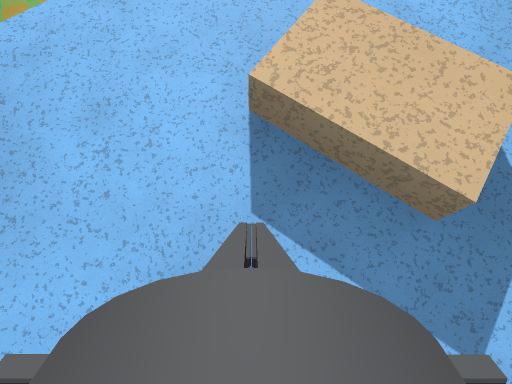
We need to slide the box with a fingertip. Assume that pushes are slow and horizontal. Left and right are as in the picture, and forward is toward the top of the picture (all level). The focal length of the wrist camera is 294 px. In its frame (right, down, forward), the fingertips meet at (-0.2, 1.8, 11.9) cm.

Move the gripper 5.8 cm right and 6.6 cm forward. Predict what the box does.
It slides along with almost no turn.

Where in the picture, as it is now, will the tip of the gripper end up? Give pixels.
(369, 104)

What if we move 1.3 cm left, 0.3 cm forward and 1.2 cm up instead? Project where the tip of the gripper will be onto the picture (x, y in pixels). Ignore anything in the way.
(215, 221)

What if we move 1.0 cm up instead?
(251, 231)

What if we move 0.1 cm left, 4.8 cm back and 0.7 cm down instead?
(247, 369)

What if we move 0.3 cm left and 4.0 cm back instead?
(242, 349)
